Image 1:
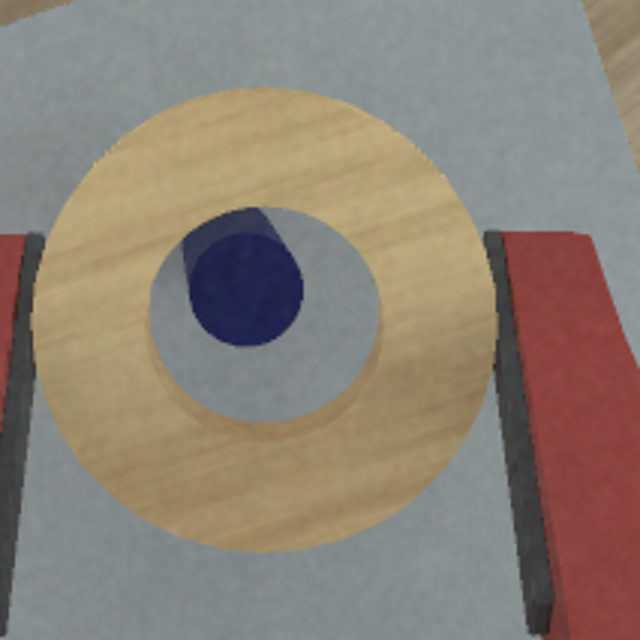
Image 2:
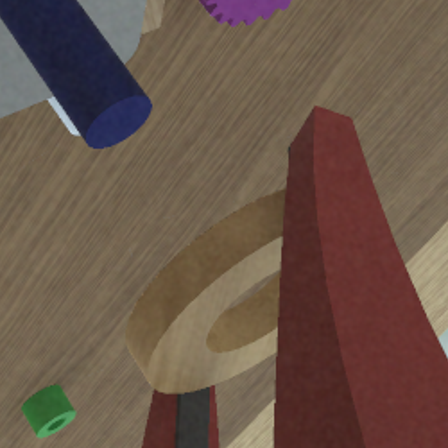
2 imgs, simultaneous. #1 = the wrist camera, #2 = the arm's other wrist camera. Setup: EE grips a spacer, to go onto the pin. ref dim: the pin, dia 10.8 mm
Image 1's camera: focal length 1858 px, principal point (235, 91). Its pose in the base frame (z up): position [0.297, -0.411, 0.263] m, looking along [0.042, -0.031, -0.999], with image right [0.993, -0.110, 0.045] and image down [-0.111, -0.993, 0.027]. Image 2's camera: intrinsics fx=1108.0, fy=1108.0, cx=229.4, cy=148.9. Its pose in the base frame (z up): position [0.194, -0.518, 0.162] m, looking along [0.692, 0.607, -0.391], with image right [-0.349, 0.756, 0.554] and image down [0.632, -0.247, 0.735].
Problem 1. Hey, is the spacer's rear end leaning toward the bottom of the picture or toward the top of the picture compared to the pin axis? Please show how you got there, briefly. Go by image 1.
Leading end at (263, 309)
10 mm back along its center line: (264, 336)
If it were straight, that would be at (272, 329)
The difference has a component of 7.3 px toward the bottom of the picture
At about 13.64 px/mm, that's 7.3 / 13.64 = 0.5 mm
Its rear end leans asin(0.5 / 10) = 3° that way, so its leading end points toward the top of the picture
So: Down

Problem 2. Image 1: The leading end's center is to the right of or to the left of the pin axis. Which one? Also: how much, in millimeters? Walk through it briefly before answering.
Leading end at (263, 309), pin at (246, 290)
Gap along the axis ≈ 27.7 mm
Pushed straight on, it lands at (246, 267)
Its miss has a component of 0.3 px to the left
Scale that way ≈ 10.7 px/mm
Offset = 0.3 / 10.7 = 0.0 mm
So: 0.0 mm

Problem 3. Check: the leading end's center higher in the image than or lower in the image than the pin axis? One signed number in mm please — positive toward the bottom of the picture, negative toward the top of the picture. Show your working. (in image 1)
Leading end at (263, 309), pin at (246, 290)
Gap along the axis ≈ 27.7 mm
Pushed straight on, it lands at (246, 267)
Its miss has a component of 22.9 px toward the top of the picture
Scale that way ≈ 10.69 px/mm
Offset = 22.9 / 10.69 = 2.1 mm
So: -2.1

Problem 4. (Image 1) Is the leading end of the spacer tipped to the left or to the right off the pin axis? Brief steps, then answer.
Leading end at (263, 309)
10 mm back along its center line: (264, 336)
If it were straight, that would be at (272, 329)
The difference has a component of 7.8 px to the left
At about 13.67 px/mm, that's 7.8 / 13.67 = 0.6 mm
Its rear end leans asin(0.6 / 10) = 3° that way, so its leading end points to the right
So: Right
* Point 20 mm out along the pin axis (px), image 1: (258, 322)
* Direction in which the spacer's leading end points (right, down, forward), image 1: [0.01, -0.08, 1.00]
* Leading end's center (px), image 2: (241, 273)
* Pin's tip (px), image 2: (119, 122)
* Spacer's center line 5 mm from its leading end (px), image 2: (262, 302)
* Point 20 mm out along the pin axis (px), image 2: (197, 232)
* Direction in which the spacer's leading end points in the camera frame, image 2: [-0.54, -0.70, 0.46]
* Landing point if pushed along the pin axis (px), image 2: (131, 120)
